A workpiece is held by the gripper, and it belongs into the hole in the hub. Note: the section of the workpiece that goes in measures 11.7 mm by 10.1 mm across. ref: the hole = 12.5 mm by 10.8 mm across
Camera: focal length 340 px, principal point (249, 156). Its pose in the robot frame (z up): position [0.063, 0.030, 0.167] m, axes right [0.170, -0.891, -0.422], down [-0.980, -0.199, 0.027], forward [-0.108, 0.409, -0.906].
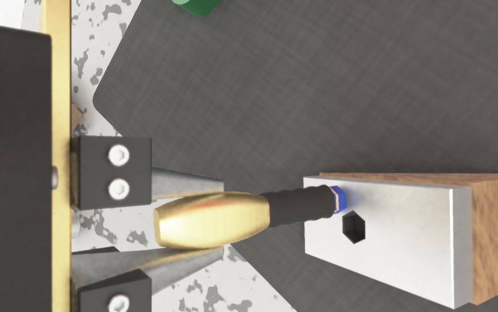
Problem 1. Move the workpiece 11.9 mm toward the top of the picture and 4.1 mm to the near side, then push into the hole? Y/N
No. That move goes the wrong way. Tilt the workpiece's rear end 4.8° to the near side, pivoting on its tip. Move the workpiece 11.9 mm toward the bottom of the picture and 4.1 mm to the near side. Then slide it straight in.
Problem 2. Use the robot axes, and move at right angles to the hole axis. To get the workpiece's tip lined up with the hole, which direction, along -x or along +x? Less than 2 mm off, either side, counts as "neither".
-x
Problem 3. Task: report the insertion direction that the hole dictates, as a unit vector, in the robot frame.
[0.12, -0.55, -0.83]
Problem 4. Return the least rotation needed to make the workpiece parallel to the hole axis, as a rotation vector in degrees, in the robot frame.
[4, 2, -1]
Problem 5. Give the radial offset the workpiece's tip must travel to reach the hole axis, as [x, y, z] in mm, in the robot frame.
[-8.9, -8.0, 4.0]
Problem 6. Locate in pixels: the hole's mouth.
(353, 227)
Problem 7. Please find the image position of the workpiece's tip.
(338, 199)
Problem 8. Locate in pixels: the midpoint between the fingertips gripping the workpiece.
(219, 217)
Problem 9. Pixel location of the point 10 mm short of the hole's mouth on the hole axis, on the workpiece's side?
(335, 230)
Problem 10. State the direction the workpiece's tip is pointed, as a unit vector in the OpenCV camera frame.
[0.90, -0.06, 0.44]
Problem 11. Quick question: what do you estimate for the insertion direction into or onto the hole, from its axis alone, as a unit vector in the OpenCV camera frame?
[0.86, -0.03, 0.51]
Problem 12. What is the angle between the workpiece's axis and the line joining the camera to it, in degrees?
50.1°
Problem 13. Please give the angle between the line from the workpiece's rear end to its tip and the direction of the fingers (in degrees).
9.6°
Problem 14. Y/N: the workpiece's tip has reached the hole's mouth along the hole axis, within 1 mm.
yes
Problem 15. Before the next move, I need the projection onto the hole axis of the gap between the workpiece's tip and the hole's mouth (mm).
0.6 mm
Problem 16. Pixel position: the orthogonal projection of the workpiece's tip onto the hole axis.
(352, 227)
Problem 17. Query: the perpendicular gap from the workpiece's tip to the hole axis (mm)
12.6 mm
